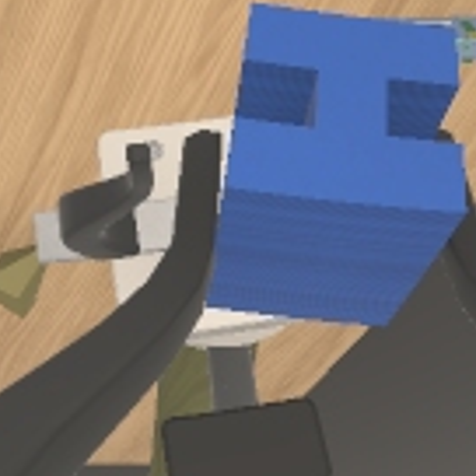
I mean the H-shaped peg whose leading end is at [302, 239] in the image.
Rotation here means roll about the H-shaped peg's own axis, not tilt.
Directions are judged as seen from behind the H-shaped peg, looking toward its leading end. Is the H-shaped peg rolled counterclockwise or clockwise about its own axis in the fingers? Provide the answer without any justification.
clockwise
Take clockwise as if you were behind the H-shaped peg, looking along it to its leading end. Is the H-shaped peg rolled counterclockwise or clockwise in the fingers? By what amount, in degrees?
clockwise, 6°
